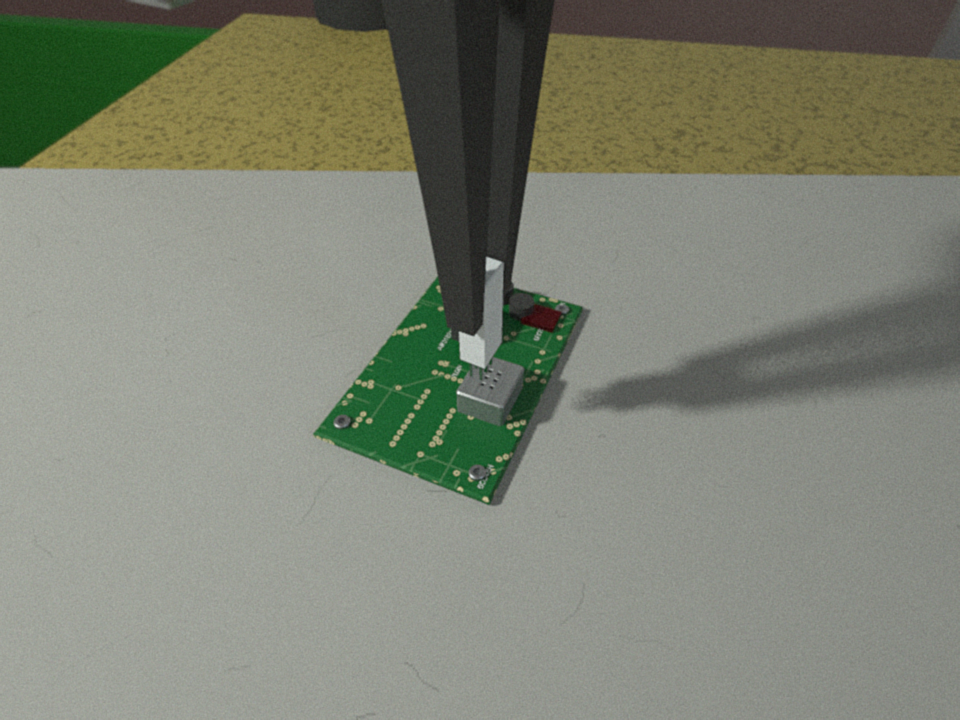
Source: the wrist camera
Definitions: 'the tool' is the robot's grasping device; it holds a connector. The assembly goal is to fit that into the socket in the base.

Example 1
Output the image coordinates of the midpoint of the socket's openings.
(490, 378)
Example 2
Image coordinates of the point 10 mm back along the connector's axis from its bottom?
(481, 342)
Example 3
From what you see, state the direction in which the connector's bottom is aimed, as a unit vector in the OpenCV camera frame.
[0.01, 0.62, 0.78]
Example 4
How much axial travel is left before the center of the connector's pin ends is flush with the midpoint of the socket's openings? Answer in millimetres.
10.6 mm
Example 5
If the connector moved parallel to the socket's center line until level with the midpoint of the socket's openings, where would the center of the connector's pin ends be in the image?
(481, 398)
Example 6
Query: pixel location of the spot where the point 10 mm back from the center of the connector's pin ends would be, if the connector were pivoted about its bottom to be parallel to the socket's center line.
(481, 339)
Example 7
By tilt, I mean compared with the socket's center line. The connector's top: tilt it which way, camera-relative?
Away from the camera.
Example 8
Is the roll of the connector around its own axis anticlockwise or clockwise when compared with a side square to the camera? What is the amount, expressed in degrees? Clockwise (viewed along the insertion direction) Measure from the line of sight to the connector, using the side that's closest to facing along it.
clockwise, 27°
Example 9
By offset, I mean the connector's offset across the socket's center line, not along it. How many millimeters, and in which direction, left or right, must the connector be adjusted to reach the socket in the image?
2.4 mm, right
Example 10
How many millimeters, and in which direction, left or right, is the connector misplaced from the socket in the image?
2.4 mm, left
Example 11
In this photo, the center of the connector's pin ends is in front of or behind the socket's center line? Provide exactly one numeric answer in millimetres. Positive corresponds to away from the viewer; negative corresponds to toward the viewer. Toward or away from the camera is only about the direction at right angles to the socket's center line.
-6.7
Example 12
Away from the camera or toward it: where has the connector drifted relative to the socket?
Toward it
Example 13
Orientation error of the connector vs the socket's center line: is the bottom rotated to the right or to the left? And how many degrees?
right, 1°
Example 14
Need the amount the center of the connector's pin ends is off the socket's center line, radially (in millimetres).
7.2 mm
